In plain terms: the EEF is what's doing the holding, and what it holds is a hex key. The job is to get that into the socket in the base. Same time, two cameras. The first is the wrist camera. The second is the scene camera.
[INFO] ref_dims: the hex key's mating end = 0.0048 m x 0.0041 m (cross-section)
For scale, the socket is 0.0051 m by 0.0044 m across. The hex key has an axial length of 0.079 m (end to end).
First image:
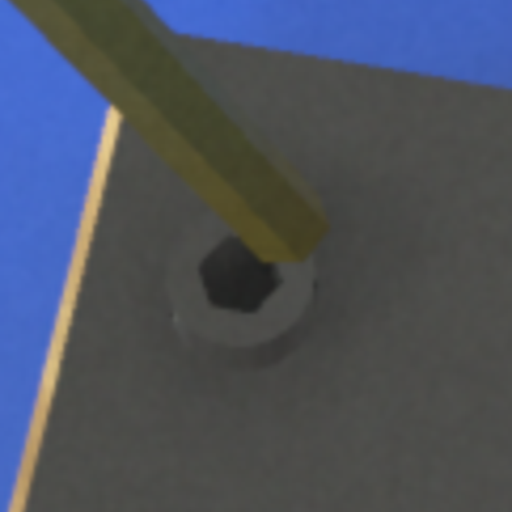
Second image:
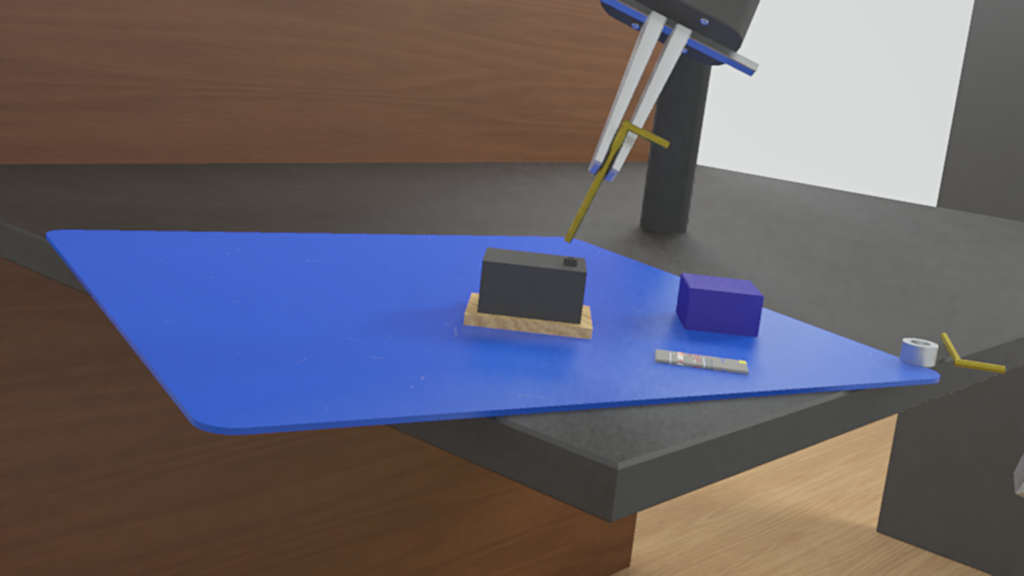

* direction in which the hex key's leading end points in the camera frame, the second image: [-0.44, 0.87, 0.21]
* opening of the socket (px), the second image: (570, 258)
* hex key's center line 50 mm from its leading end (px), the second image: (605, 166)
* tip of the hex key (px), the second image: (567, 242)
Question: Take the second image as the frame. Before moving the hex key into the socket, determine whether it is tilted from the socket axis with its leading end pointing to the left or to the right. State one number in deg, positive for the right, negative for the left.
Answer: -20.0
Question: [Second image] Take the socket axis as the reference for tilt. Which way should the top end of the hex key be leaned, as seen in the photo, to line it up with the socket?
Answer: Left
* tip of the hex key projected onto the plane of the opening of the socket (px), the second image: (565, 257)
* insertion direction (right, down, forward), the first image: [0.02, 0.48, 0.88]
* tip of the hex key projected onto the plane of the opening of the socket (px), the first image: (298, 285)
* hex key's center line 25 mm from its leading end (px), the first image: (98, 21)
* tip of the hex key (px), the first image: (292, 229)
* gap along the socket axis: 9.2 mm
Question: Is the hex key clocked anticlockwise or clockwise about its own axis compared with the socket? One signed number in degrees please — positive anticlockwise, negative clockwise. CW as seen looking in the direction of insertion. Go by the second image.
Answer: 0.0
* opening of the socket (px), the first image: (239, 274)
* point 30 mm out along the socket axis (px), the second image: (576, 208)
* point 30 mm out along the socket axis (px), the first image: (205, 66)
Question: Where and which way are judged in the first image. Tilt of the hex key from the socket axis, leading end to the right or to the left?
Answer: right
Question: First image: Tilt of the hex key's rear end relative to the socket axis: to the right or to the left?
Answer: left
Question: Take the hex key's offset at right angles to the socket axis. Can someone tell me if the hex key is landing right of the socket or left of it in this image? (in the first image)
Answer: It's landing right of it.
